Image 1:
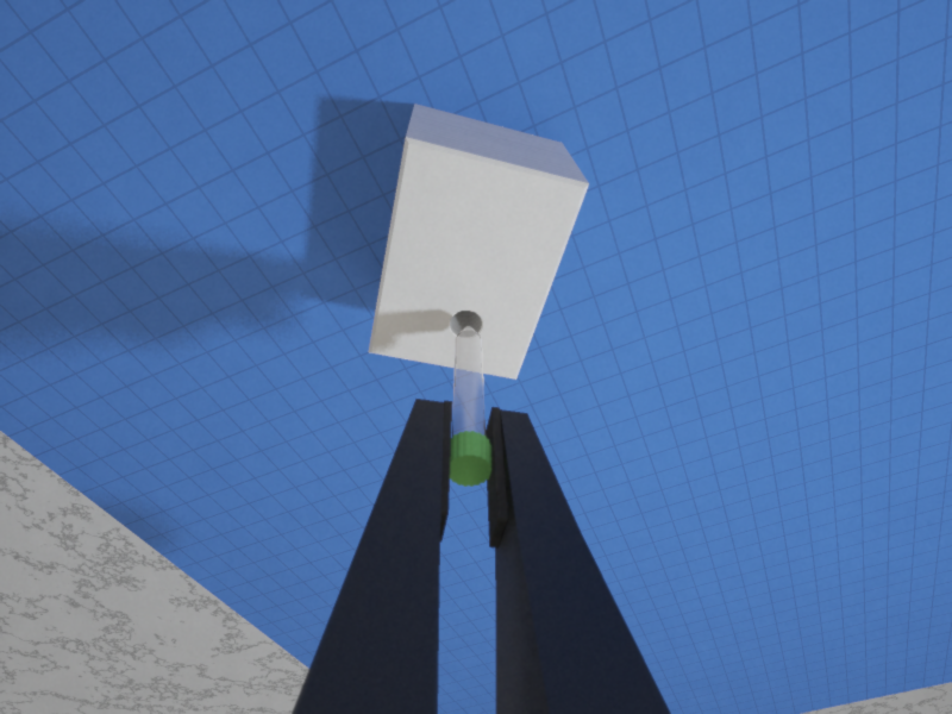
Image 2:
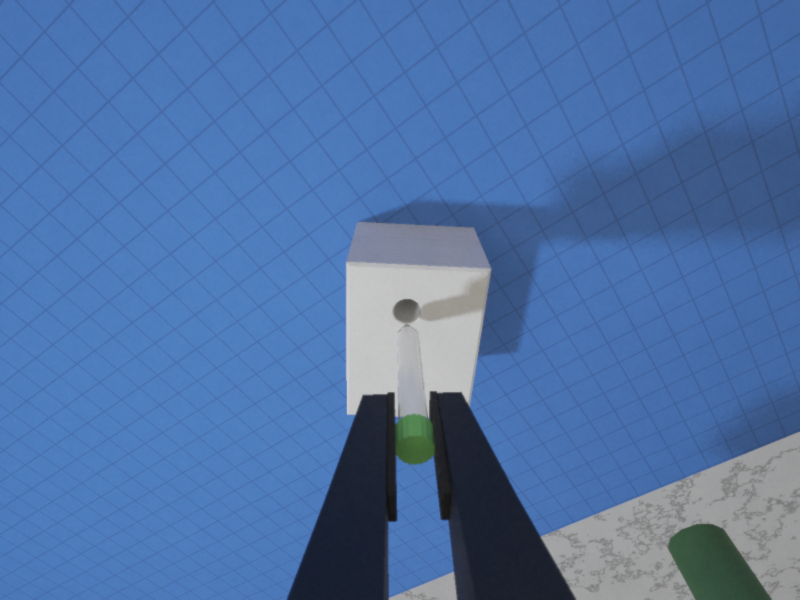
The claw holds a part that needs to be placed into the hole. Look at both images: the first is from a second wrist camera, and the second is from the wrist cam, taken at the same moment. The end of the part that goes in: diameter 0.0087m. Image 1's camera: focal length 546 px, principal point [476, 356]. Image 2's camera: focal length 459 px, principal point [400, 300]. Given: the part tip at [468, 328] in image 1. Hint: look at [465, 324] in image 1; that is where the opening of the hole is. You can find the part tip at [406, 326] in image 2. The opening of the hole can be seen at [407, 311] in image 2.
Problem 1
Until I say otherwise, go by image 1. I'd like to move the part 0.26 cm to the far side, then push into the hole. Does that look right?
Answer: Yes. It's already straight, so go ahead.
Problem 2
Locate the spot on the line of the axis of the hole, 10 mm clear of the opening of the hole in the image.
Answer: [466, 340]
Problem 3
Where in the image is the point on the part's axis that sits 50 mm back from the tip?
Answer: [468, 430]
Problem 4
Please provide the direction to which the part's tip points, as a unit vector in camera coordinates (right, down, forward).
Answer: [-0.01, -0.57, 0.82]
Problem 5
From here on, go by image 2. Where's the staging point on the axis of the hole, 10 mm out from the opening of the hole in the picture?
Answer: [407, 324]
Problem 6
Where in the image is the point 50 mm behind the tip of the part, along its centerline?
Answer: [412, 413]
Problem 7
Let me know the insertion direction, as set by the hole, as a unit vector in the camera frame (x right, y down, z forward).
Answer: [0.00, -0.47, 0.88]
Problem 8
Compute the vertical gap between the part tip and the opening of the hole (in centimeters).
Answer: 0.67 cm
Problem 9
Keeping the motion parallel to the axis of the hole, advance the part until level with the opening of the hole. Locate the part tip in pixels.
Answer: [406, 317]
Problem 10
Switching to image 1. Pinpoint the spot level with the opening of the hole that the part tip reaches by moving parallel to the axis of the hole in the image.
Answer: [467, 318]
